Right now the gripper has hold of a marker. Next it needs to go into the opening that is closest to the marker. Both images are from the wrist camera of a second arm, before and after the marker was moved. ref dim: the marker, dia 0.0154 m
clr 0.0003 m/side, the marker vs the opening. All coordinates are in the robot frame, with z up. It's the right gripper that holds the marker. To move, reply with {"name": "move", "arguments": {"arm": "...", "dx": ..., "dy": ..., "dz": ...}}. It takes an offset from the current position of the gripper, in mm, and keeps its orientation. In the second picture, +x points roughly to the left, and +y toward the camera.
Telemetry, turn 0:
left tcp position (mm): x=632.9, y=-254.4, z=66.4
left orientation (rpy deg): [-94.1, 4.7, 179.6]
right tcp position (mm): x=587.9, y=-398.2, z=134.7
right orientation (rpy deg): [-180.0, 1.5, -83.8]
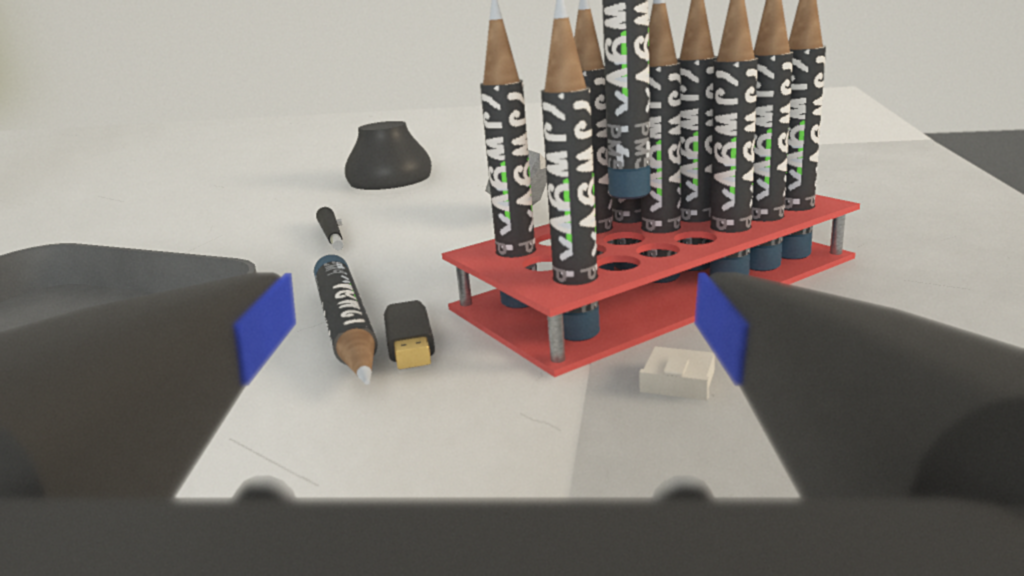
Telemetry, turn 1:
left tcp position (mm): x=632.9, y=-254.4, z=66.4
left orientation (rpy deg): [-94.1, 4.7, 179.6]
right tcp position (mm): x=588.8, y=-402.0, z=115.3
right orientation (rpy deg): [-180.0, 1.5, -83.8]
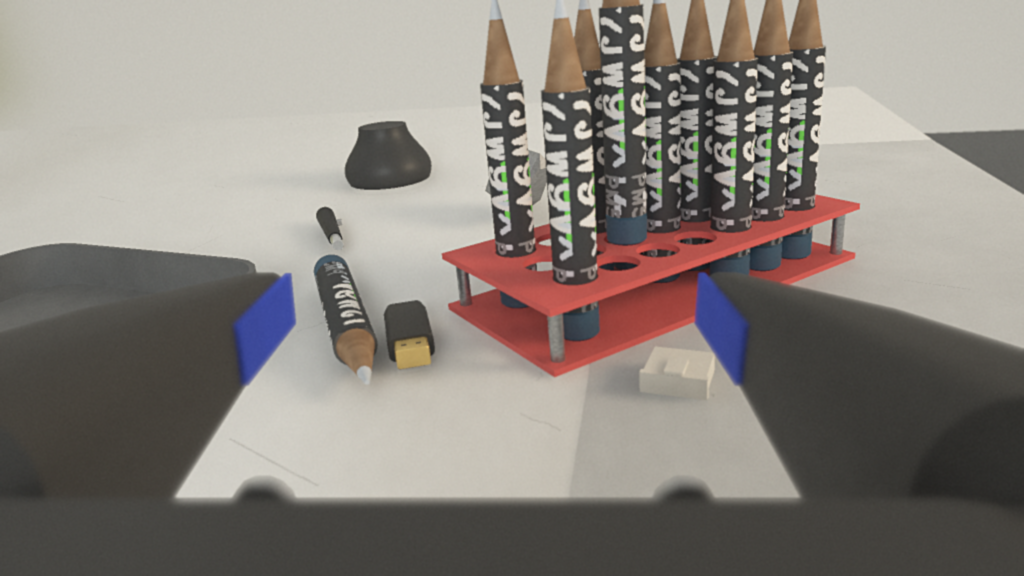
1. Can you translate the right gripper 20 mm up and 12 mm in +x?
{"name": "move", "arguments": {"arm": "right", "dx": 12.0, "dy": 0.0, "dz": 20.0}}
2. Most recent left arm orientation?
[-94.1, 4.7, 179.6]
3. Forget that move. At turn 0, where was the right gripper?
x=587.9, y=-398.2, z=134.7
